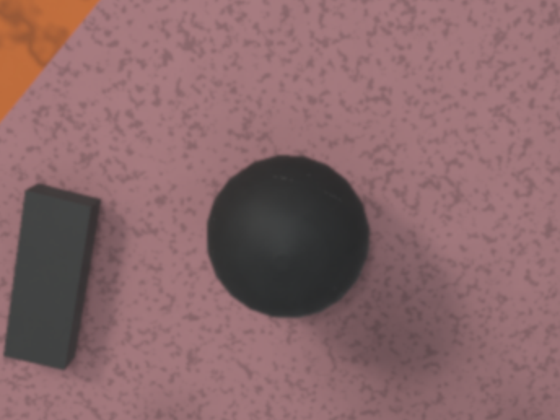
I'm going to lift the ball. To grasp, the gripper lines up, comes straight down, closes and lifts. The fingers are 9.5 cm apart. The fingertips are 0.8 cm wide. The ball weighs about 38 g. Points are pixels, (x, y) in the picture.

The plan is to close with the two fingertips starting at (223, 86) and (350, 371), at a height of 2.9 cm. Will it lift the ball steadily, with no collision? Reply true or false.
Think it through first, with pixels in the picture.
Way in: clear.
The fingers overlap it by 2.0 cm from their tips.
Width at the pads: 4.7 cm
Once gripped, the pads press on it about 10° from head-on.
Weight: about 38 g
Center of mass: (288, 237), 0.1 cm horizontally from the middle of where it's gripped
The pads can hold that.
Answer: true
